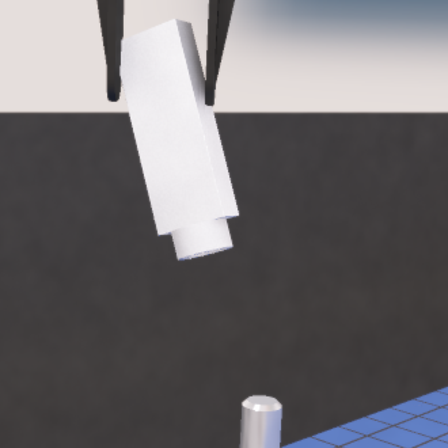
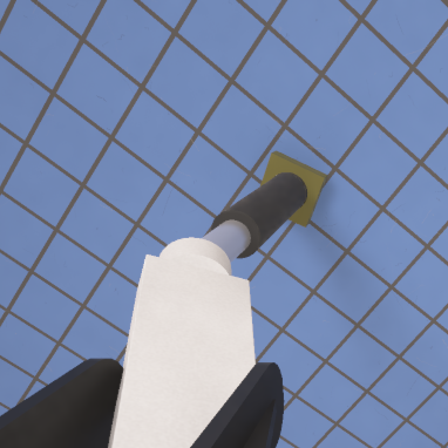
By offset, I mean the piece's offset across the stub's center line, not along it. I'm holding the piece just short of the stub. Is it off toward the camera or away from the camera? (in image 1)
It's off toward the camera.
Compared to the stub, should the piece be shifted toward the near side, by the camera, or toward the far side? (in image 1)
Toward the far side, 17.9 mm.
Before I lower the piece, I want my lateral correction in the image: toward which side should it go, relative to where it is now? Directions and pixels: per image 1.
The right.
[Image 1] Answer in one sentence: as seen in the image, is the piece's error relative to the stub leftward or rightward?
Its error is leftward.
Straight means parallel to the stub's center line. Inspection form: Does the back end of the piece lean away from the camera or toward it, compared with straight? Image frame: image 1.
The back end leans 13° away from the camera.
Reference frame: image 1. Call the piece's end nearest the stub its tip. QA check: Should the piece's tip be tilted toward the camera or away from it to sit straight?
The tip should be tilted 13° away from the camera.
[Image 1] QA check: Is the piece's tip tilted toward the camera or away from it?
The tip is tilted 13° toward the camera.
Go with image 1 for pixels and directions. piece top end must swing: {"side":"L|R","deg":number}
{"side":"R","deg":17}
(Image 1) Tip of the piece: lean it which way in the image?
Left
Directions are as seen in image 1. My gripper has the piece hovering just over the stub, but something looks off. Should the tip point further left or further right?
Further left.
